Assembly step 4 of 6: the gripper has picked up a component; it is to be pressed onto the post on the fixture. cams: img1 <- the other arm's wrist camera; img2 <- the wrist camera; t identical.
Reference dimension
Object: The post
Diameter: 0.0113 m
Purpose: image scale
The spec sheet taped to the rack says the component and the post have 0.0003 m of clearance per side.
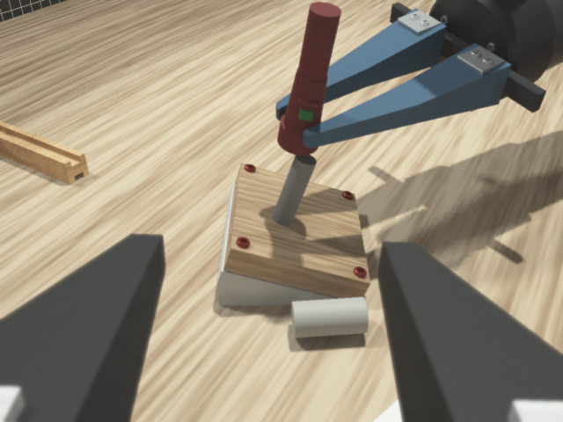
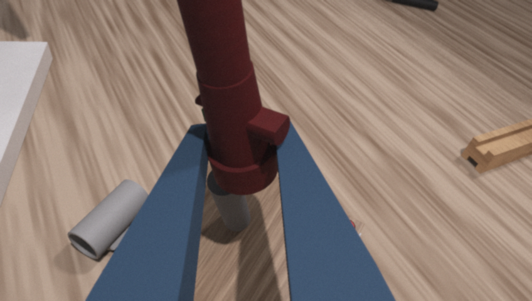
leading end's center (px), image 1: (297,142)
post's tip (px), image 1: (306,158)
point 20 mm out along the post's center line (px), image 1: (320,123)
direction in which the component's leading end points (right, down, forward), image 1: [-0.14, 0.71, 0.69]
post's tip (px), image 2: (223,180)
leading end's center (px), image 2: (246,169)
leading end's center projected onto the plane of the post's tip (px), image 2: (247,174)
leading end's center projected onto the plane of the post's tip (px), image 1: (295,149)

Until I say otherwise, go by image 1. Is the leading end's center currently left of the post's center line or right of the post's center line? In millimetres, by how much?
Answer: left, 6.7 mm

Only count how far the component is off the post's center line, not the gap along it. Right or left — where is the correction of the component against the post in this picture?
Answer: Right

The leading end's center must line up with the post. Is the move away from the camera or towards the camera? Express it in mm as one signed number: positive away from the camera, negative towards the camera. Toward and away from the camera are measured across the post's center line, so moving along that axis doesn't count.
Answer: -4.5

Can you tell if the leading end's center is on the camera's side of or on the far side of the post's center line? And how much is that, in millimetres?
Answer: far side, 4.5 mm

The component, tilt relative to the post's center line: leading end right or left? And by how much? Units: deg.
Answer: right, 7°

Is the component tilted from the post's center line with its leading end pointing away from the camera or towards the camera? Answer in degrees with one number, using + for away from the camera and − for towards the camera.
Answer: +11
